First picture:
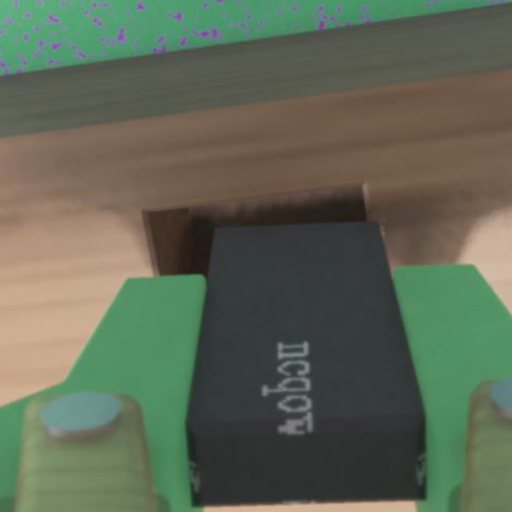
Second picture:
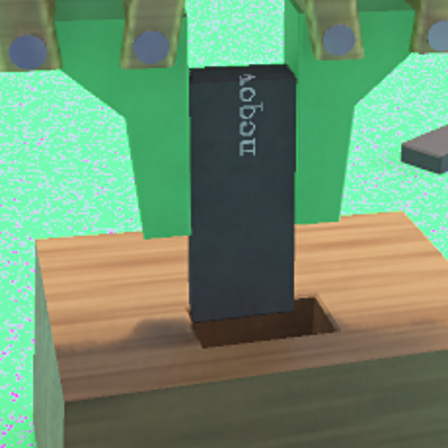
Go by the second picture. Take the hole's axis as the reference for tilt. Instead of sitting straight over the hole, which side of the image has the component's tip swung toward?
Right

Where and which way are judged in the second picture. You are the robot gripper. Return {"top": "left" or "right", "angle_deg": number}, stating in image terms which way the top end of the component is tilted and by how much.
{"top": "left", "angle_deg": 3.6}

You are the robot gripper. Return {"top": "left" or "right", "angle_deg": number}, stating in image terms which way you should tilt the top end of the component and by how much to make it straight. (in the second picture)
{"top": "right", "angle_deg": 3.6}

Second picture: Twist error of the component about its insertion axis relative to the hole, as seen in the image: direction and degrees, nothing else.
clockwise 5.9°

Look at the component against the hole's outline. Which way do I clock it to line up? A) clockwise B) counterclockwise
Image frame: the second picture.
B

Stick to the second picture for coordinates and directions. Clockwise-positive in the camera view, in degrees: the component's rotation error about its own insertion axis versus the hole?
5.9°

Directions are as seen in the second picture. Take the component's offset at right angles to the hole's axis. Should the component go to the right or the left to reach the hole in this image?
The right

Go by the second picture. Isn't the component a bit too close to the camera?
Yes

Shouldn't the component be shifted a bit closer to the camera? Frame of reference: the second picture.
No

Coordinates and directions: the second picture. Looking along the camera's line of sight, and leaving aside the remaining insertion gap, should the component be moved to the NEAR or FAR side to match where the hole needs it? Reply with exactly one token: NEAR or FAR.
FAR
